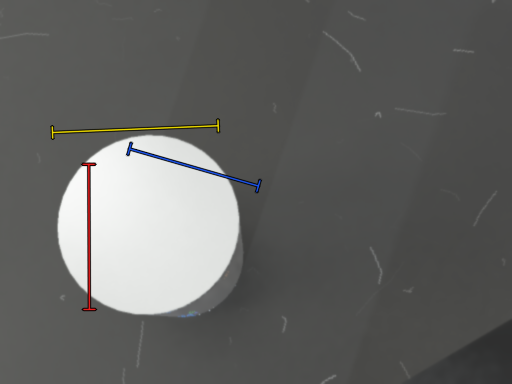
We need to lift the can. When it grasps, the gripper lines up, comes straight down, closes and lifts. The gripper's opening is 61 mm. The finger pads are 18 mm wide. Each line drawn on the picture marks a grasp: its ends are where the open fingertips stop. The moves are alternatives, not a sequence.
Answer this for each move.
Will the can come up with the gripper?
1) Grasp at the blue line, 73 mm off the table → No.
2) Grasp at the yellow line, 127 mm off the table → No.
